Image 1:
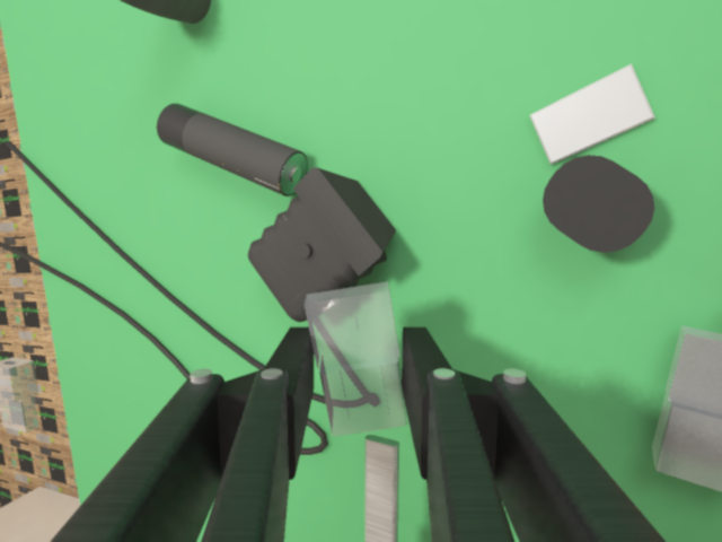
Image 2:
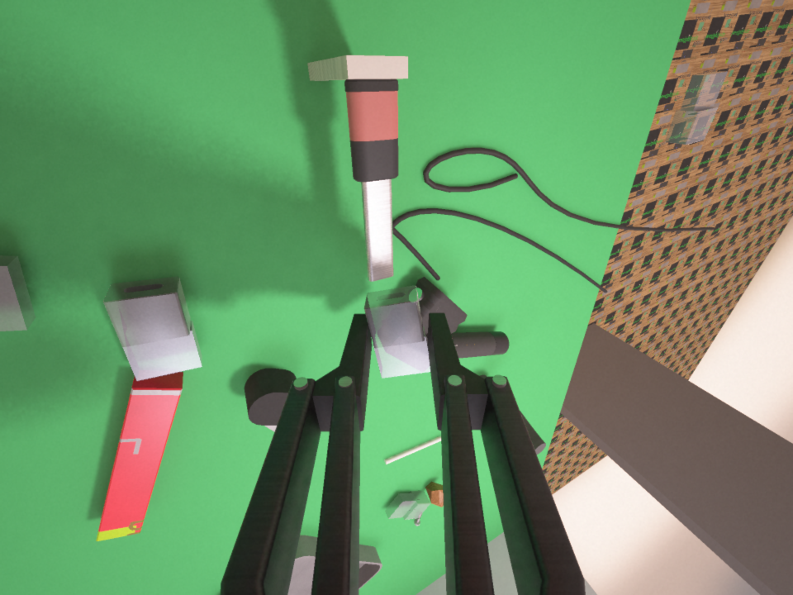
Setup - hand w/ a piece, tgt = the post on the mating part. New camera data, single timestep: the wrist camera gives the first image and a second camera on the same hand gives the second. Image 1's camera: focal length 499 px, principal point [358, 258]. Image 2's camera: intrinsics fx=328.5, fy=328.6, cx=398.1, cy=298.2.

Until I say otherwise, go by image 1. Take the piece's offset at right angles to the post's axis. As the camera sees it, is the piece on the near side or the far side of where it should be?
the near side
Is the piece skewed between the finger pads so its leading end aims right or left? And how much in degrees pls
9° right
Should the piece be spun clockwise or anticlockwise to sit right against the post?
clockwise
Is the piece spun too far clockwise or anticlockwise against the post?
anticlockwise
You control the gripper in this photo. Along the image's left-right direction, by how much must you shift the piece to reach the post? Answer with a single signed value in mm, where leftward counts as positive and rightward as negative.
-4.0 mm
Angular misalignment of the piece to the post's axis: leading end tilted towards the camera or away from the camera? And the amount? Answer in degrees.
6° away
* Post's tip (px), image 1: [382, 440]
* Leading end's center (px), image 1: [369, 417]
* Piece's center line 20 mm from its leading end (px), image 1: [358, 359]
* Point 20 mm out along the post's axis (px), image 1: [382, 380]
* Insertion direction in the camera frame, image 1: [0.00, 0.99, 0.17]
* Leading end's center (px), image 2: [390, 296]
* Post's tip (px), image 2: [380, 277]
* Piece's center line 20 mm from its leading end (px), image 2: [398, 334]
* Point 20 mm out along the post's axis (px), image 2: [382, 315]
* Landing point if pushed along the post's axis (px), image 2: [390, 279]
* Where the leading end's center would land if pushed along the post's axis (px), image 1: [369, 443]
